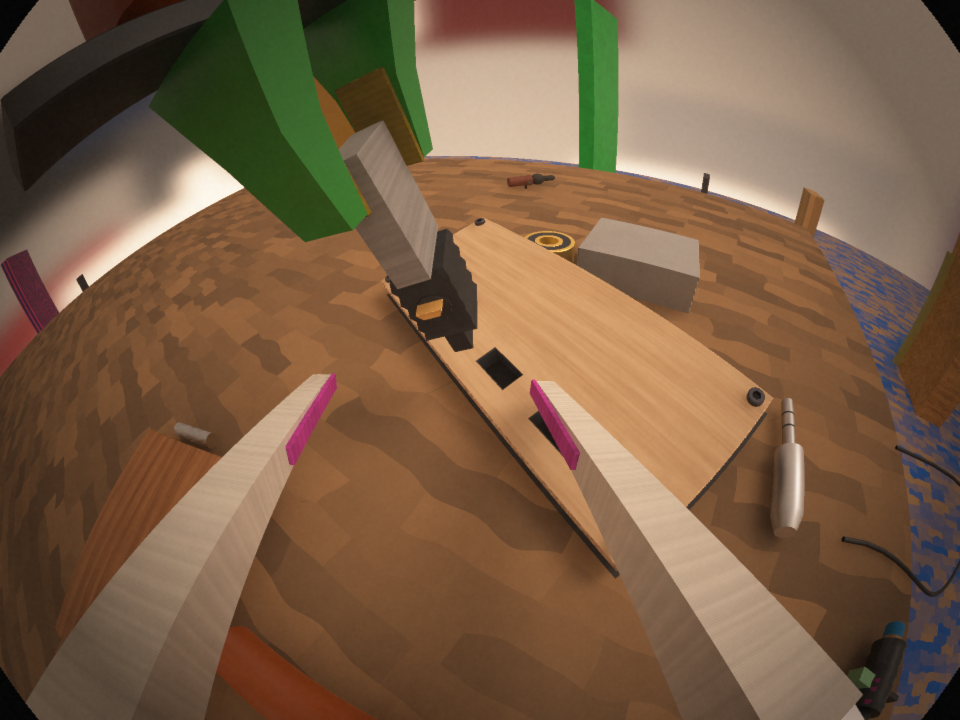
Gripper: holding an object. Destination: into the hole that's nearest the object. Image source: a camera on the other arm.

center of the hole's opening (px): (498, 367)
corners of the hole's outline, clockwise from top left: (477, 360), (494, 348), (521, 374), (502, 388)
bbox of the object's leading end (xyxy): [455, 314, 473, 352]
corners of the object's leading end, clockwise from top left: (457, 318), (473, 314), (473, 348), (455, 352)
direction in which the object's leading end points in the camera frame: [0.32, 0.55, 0.77]
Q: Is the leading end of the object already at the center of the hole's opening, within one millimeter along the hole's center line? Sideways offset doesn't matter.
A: no
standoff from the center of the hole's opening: 20 mm
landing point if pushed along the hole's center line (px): (481, 366)
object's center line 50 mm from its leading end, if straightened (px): (403, 211)
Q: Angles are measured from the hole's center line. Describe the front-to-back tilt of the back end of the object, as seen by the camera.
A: Leaning toward the camera
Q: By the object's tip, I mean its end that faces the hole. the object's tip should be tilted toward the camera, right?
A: yes
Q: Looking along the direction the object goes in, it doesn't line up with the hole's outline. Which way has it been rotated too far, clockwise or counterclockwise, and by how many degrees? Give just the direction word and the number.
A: clockwise 33
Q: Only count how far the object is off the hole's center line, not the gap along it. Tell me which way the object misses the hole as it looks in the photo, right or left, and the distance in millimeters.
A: Left, 6 millimeters
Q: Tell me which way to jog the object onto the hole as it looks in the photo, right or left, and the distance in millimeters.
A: Right, 6 millimeters
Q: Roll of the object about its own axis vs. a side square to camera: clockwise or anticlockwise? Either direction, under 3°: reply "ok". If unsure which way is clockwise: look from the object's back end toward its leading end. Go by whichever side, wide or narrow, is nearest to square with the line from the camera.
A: clockwise
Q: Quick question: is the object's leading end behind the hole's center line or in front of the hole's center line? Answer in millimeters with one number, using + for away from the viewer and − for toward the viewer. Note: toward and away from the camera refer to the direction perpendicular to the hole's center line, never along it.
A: 4
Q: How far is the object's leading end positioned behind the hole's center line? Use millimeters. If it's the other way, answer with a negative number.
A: 4
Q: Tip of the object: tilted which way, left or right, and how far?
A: 2° to the right
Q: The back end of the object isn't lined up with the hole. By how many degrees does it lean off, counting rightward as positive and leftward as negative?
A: -2°
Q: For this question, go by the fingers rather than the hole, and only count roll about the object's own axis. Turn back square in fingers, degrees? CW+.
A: +18°
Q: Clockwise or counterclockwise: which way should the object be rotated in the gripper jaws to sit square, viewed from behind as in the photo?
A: Clockwise
